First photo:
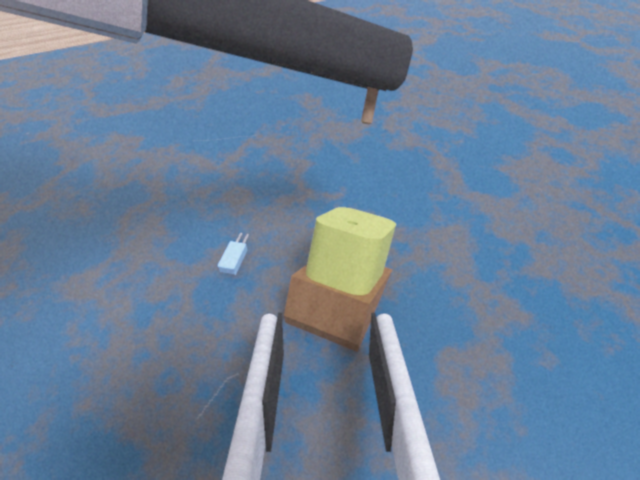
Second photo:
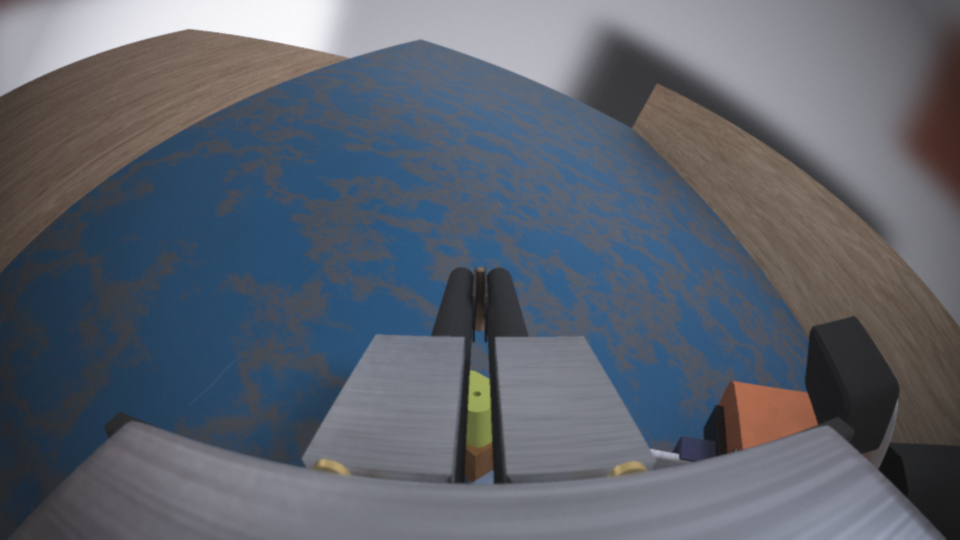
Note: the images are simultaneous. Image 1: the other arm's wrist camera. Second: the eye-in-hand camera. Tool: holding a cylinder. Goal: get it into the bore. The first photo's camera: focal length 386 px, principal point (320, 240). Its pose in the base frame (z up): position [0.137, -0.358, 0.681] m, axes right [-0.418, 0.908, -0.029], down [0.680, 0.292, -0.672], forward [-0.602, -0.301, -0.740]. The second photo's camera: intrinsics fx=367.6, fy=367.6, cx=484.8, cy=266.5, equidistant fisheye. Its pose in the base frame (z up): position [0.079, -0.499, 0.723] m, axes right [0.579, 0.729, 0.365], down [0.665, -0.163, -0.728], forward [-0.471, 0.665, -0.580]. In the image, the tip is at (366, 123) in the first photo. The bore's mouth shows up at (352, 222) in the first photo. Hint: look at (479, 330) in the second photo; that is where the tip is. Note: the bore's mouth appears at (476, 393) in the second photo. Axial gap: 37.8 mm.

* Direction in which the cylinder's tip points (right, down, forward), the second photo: [-0.02, 0.96, 0.28]

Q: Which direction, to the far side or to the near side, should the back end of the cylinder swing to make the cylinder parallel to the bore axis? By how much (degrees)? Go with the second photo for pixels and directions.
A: 2° to the far side
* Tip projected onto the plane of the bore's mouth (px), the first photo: (343, 223)

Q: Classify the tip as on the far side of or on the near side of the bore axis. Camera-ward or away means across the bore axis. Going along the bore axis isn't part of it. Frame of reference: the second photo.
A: Near side

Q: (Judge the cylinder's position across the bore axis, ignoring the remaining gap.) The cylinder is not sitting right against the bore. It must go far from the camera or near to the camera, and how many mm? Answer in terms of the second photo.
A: Far from the camera, by 4.6 mm.

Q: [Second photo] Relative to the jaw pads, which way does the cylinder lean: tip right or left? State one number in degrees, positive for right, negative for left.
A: -1
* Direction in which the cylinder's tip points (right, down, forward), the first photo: [-0.17, 0.92, 0.34]
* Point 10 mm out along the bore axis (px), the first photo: (358, 198)
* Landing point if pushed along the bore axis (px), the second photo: (478, 399)
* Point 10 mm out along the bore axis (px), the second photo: (476, 377)
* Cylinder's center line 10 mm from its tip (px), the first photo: (372, 94)
